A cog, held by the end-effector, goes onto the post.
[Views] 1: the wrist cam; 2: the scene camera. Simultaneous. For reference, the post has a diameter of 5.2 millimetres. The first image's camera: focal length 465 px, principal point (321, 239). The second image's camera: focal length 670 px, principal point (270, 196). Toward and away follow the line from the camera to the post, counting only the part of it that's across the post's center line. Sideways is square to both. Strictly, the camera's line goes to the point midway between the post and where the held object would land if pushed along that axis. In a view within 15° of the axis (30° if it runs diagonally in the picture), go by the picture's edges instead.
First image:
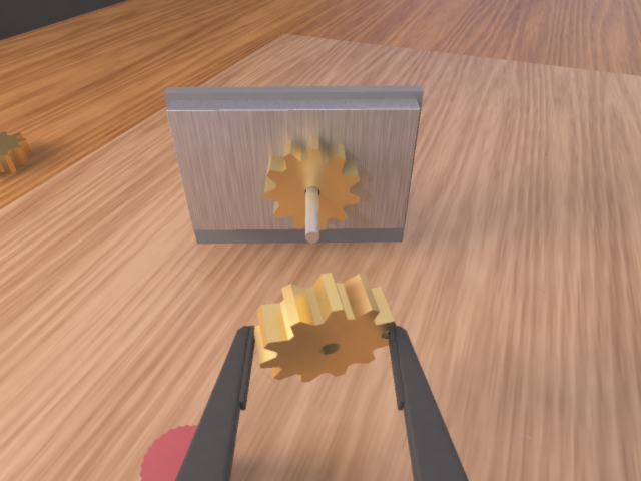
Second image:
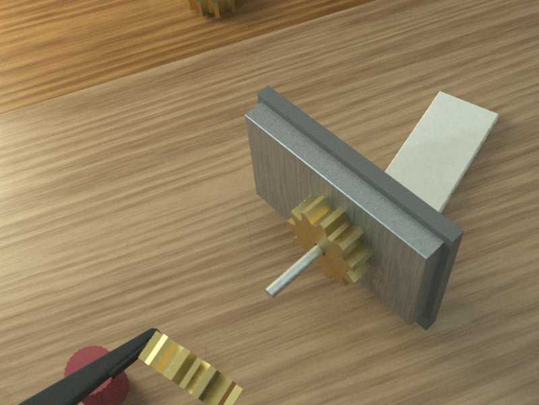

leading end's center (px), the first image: (319, 313)
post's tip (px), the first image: (312, 237)
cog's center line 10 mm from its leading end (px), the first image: (327, 343)
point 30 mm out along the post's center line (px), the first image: (312, 296)
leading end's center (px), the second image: (199, 360)
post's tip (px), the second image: (268, 294)
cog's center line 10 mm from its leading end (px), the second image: (184, 382)
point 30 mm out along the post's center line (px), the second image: (212, 343)
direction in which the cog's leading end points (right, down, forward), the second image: [0.54, -0.79, 0.29]
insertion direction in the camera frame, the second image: [0.73, -0.59, 0.34]
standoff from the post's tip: 38.3 mm
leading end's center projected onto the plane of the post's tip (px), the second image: (272, 296)
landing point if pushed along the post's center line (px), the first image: (318, 234)

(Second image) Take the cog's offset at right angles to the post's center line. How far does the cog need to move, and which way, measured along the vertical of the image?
1.7 mm toward the top

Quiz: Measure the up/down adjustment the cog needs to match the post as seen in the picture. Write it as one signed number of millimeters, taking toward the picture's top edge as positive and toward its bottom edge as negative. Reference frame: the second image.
+1.7 mm

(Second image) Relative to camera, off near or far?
Near

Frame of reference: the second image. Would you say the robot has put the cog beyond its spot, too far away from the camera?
No

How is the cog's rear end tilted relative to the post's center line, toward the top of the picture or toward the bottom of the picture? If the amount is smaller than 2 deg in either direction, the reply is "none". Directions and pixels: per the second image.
down

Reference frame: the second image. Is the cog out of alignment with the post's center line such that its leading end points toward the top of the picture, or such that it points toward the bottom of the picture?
up
